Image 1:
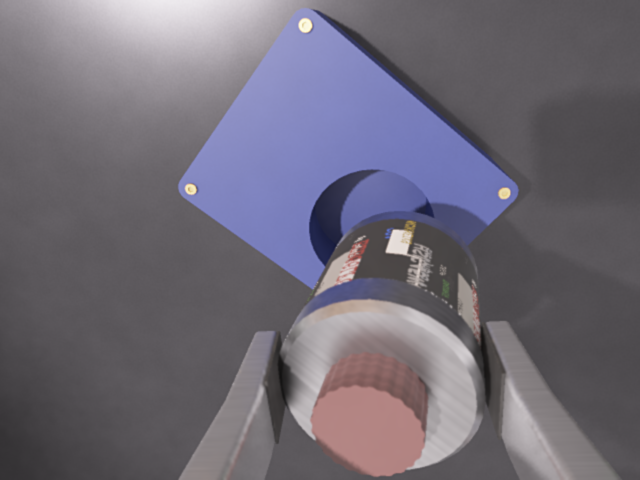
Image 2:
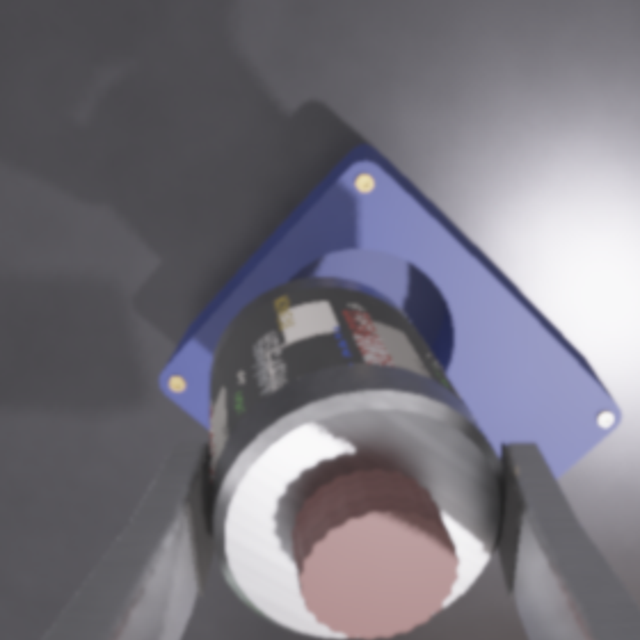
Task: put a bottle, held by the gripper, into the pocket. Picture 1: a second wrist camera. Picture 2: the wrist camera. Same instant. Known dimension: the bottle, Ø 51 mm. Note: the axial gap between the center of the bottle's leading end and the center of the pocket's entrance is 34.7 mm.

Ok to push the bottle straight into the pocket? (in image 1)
Not yet. Swing the bottle's rear end 10° to the right, pivoting on its leading end. Move the bottle 10 mm to the left and 4 mm toward the viewer. Then slide it straight in.
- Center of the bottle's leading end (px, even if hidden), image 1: (402, 276)
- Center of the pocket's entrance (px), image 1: (371, 230)
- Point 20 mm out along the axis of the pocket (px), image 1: (372, 250)
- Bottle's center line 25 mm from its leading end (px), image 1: (393, 313)
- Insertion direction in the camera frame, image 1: [0.07, -0.41, 0.91]
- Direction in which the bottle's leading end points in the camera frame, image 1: [0.25, -0.39, 0.88]
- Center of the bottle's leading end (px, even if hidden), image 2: (317, 377)
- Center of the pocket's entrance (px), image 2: (360, 340)
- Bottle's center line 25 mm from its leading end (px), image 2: (333, 427)
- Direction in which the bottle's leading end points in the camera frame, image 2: [-0.18, -0.45, 0.87]
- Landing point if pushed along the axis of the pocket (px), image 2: (324, 327)
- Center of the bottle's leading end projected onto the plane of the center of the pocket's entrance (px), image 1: (395, 237)

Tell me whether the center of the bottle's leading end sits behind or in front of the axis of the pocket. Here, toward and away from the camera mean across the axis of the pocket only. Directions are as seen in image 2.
In front

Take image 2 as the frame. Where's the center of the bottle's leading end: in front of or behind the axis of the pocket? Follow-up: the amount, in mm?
3 mm in front
